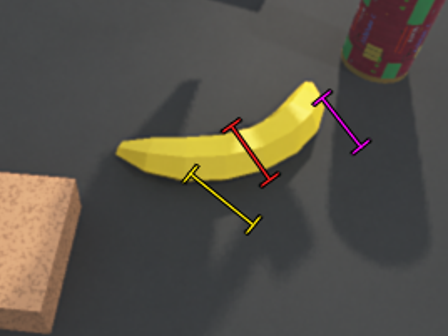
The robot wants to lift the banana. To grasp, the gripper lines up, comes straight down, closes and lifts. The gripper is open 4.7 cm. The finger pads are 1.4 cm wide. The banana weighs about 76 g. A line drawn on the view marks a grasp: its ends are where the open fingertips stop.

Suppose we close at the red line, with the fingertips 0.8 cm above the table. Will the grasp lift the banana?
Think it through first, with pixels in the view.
Open fingertips: (231, 125) and (269, 179)
Way in: clear.
The fingers overlap it by 1.8 cm from their tips.
Width at the pads: 3.1 cm
Once gripped, the pads press on it head-on.
Weight: about 76 g
Center of mass: (244, 140), 0.9 cm horizontally from the middle of where it's gripped
The pads can hold that.
Answer: Yes.
